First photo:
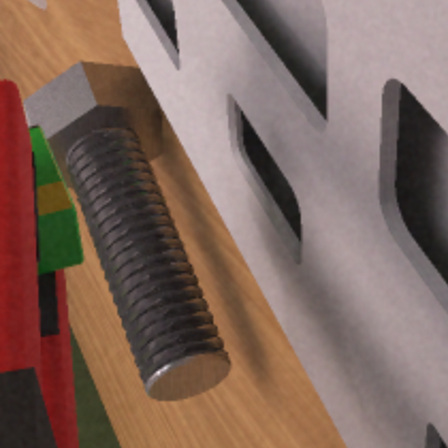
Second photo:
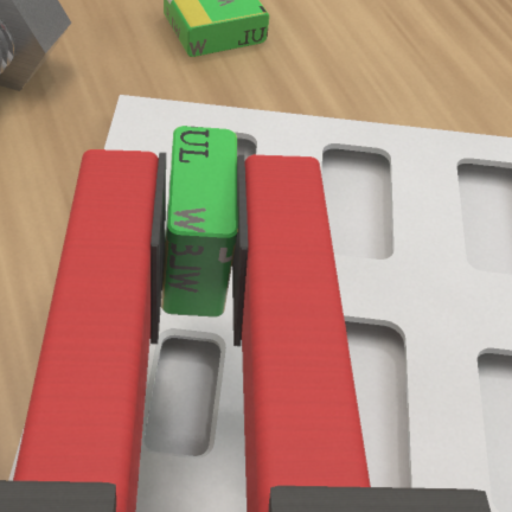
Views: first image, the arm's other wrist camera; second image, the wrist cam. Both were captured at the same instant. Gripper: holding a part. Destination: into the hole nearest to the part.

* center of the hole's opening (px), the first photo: [262, 175]
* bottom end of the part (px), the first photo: [61, 190]
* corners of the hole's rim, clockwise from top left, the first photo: [228, 93], [297, 202], [299, 265], [232, 153]
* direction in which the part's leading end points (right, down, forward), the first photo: [0.97, -0.24, 0.08]
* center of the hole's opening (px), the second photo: [184, 389]
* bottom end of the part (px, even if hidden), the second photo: [194, 260]
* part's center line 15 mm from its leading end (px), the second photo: [201, 202]
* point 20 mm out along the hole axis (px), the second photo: [186, 327]
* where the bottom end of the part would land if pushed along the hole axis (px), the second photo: [190, 351]
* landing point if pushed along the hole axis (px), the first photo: [240, 140]

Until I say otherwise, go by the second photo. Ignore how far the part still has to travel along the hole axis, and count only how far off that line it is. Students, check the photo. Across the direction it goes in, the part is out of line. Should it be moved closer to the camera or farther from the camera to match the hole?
Closer

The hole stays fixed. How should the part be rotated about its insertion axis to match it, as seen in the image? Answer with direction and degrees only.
clockwise 5.9 degrees

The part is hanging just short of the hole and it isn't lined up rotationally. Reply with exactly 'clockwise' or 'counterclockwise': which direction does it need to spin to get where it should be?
clockwise

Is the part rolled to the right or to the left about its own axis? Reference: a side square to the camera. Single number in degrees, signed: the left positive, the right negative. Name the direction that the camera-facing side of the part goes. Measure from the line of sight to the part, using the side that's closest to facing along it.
-3.8

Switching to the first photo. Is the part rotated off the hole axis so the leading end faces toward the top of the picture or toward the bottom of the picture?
down
